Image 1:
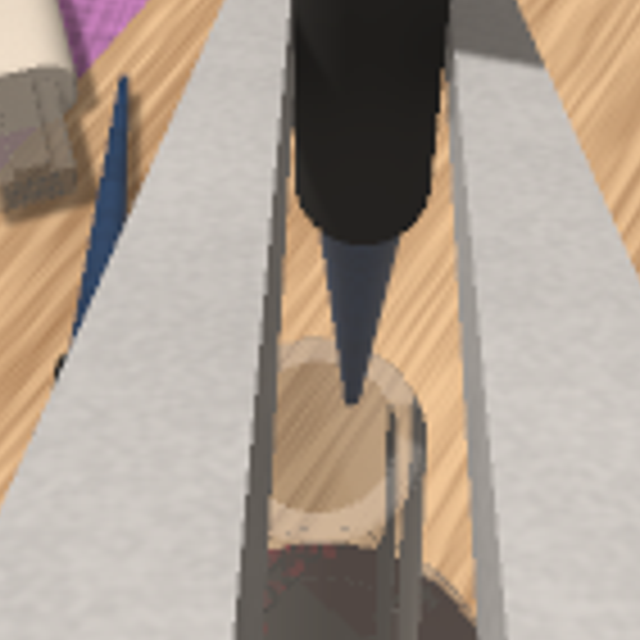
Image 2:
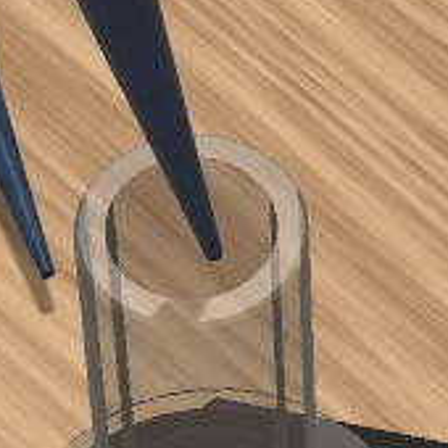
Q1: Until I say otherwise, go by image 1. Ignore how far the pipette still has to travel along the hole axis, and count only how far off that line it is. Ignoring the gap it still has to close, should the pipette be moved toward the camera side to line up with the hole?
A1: Yes
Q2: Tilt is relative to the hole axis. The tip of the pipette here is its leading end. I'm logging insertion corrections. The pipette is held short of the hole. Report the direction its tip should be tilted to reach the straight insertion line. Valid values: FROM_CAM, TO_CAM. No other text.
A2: TO_CAM
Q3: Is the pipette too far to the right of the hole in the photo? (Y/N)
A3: Y
